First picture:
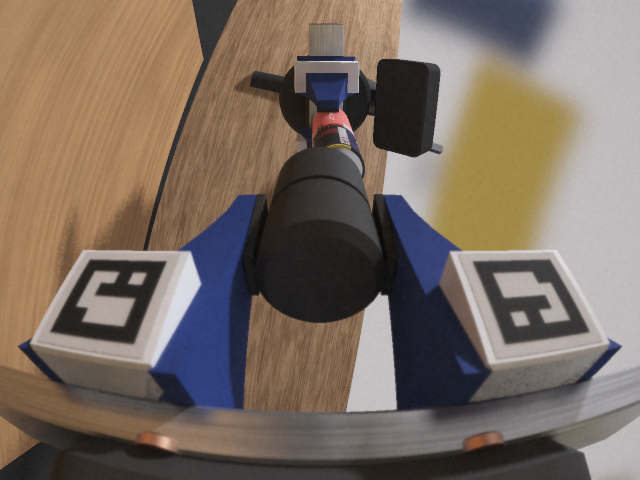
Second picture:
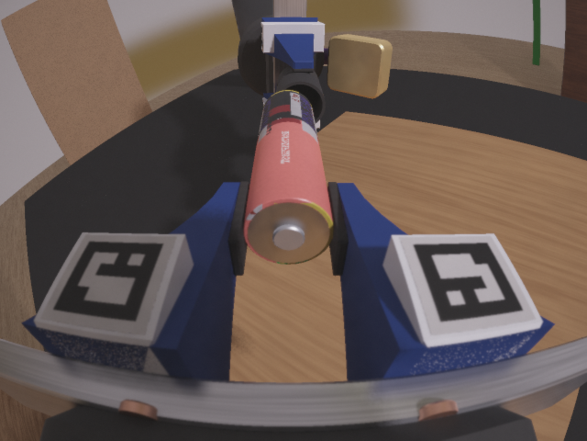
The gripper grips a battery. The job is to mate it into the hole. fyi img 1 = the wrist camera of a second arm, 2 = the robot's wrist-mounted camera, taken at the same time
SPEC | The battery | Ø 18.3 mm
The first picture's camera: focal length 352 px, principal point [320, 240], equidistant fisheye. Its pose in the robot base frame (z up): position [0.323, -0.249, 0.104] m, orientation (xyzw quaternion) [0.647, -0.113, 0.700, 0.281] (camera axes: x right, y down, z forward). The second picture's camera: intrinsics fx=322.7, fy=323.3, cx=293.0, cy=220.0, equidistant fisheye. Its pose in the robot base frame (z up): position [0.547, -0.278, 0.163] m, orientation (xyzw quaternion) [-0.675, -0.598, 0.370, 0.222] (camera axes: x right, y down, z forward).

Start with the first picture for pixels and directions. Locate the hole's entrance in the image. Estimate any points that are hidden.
[320, 187]
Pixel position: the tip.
[338, 170]
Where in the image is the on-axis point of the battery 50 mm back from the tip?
[331, 131]
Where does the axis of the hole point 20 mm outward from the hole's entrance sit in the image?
[320, 162]
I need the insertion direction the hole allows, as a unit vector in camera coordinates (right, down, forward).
[0.00, 0.54, -0.84]
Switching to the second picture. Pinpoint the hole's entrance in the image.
[300, 105]
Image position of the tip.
[287, 113]
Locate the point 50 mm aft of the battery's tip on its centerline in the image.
[288, 191]
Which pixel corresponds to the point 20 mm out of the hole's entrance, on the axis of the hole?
[301, 122]
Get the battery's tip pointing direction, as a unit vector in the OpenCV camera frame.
[-0.02, -0.65, 0.76]
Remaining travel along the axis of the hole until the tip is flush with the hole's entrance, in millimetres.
26 mm
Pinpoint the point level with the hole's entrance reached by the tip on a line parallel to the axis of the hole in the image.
[288, 92]
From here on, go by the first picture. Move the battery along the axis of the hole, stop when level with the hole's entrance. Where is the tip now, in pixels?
[342, 205]
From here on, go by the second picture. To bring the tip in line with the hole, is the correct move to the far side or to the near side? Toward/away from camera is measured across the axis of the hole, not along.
Far side
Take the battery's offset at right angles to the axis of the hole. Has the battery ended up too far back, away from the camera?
No
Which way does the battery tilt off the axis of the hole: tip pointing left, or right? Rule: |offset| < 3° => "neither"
neither
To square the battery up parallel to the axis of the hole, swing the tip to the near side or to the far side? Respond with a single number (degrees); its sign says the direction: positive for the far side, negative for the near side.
1
